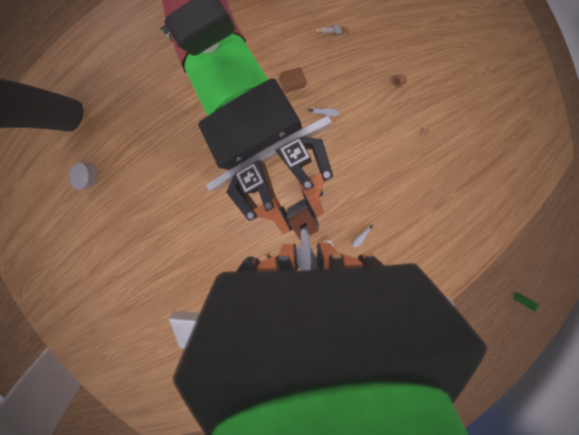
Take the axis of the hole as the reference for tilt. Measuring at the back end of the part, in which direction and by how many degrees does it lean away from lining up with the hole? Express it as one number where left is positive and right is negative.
+2.5°
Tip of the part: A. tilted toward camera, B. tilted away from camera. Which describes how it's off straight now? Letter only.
A
